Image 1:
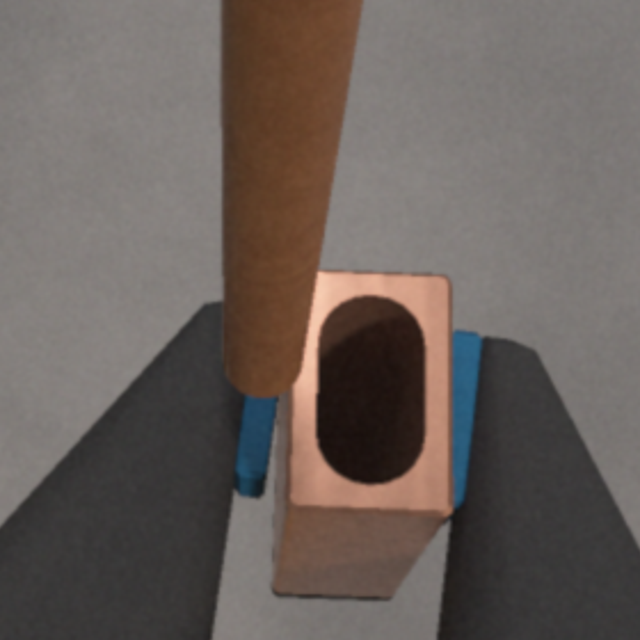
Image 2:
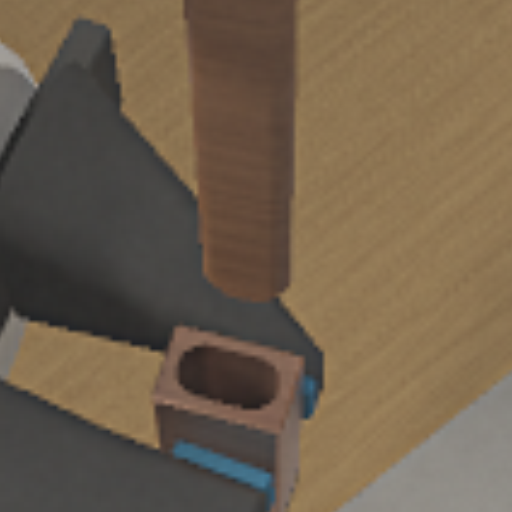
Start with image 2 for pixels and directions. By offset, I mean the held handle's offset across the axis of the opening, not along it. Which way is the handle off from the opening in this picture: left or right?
right
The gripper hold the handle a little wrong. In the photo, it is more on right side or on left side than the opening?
Right side
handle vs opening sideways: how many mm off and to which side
2.9 mm, right
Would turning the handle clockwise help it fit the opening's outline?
Yes.
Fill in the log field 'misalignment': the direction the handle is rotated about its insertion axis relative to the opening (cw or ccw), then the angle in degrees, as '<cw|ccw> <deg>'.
ccw 3
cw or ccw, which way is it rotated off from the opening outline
ccw
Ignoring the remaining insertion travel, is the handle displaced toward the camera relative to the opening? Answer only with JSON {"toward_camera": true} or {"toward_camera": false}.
{"toward_camera": false}
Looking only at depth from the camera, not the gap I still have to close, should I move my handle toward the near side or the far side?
Toward the near side.
